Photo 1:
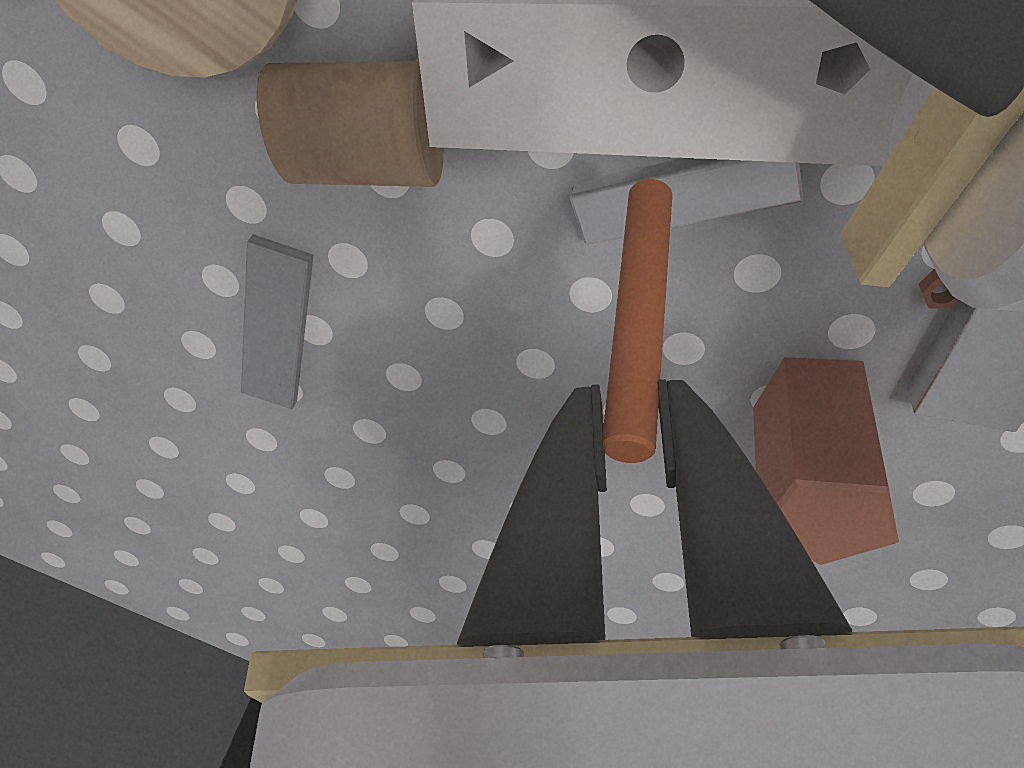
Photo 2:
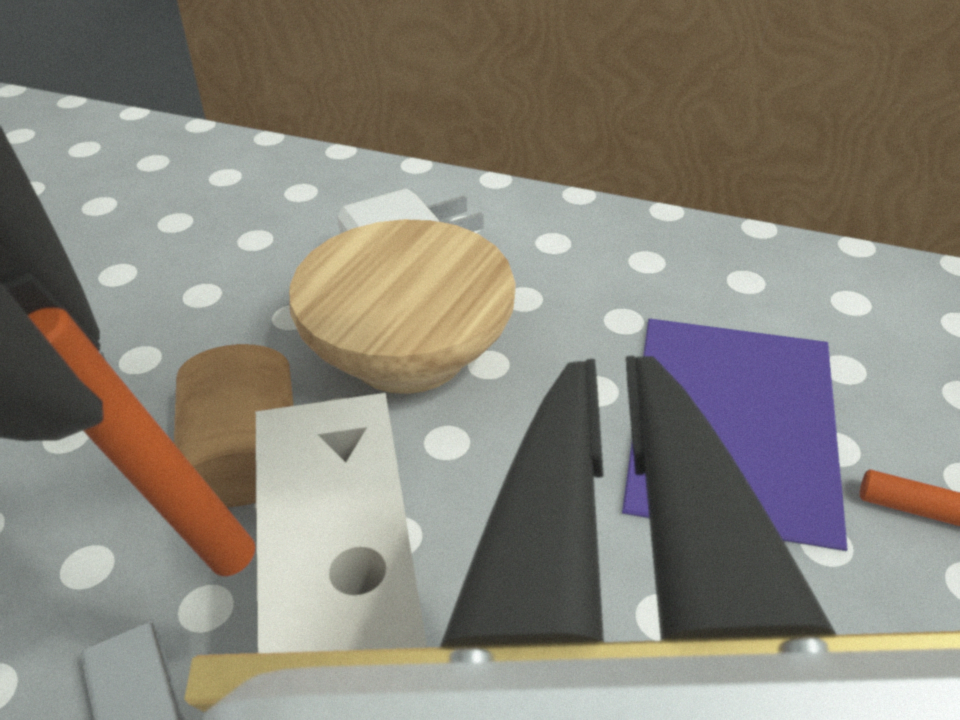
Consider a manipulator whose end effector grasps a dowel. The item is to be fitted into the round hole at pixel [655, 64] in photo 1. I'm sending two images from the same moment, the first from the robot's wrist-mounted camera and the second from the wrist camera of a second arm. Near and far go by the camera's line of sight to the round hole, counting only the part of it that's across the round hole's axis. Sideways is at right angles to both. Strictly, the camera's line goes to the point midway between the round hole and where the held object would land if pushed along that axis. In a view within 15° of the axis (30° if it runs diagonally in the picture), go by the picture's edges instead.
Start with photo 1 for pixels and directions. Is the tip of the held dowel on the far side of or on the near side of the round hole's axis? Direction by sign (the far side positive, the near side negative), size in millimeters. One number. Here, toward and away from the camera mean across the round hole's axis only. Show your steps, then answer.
Photo 1: tip at x=650, y=193, round hole at x=655, y=64
Photo 2: tip at x=234, y=556, round hole at x=357, y=570
Let g be the gap along the axis, d the offset away from photo 1's camera, and s the offset to the right in photo 1
s ≈ 2.7 mm
In photo 1 it looks 23.3 mm out along the axis: 0.34 g + 0.94 d - 0.02 s = 23.3
In photo 2 it looks 6.9 mm out along the axis: 0.58 g + 0.11 d - 0.81 s = 6.9
Solving: g = 11.8 mm, d = 20.6 mm
=> 20.6
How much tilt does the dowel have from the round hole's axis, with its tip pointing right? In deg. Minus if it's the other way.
-2
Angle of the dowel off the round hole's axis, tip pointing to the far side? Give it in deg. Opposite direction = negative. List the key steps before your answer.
If it were straight, the dowel would be seen about 28° from end-on
It's seen about 43° from end-on
Its tail end leans 43 - 28 = 15° to the far side, so its tip points to the near side
=> -15
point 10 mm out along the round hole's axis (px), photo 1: x=652, y=84
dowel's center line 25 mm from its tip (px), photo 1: x=642, y=290
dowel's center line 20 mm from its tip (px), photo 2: x=178, y=493
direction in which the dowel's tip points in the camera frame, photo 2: [0.25, 0.67, 0.70]
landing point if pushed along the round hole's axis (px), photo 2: x=247, y=594
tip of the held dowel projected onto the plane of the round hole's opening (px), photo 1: x=654, y=165
